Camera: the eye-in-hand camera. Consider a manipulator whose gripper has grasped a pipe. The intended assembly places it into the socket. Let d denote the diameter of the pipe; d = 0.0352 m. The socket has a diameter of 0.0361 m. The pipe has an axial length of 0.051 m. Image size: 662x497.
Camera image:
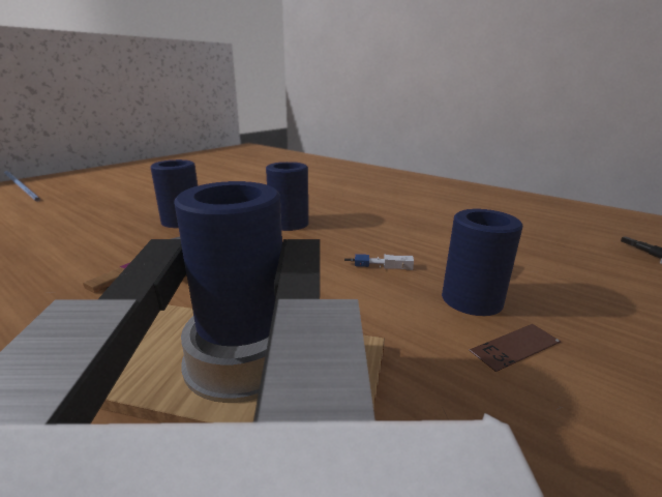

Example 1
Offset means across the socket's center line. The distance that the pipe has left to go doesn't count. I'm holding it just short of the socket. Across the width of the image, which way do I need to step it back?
To the left.

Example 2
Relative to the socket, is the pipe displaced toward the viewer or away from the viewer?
Toward the viewer
